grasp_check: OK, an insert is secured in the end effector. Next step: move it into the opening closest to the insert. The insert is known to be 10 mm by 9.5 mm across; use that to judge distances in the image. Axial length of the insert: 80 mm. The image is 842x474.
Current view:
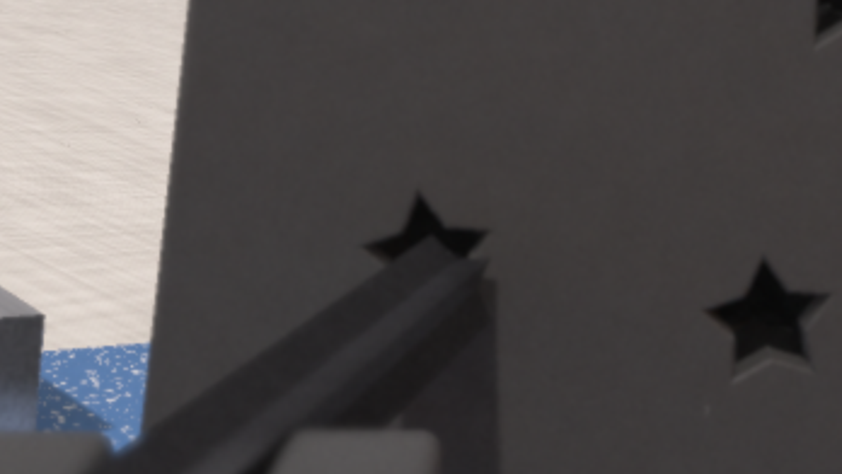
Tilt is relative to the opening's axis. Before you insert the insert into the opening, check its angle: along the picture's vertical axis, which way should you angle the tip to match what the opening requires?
Up
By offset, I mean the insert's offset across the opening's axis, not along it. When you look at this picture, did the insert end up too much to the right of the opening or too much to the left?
right
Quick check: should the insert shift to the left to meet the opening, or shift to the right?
It should shift to the left.
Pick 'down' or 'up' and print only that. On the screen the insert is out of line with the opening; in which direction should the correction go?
up
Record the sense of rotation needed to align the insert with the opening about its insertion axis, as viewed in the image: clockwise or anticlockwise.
clockwise
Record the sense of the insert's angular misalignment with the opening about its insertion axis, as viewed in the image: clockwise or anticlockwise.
anticlockwise
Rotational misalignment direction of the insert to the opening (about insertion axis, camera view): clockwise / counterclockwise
counterclockwise
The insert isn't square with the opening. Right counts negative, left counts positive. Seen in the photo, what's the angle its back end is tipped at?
12°
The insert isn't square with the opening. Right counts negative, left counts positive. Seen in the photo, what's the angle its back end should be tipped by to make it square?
-12°
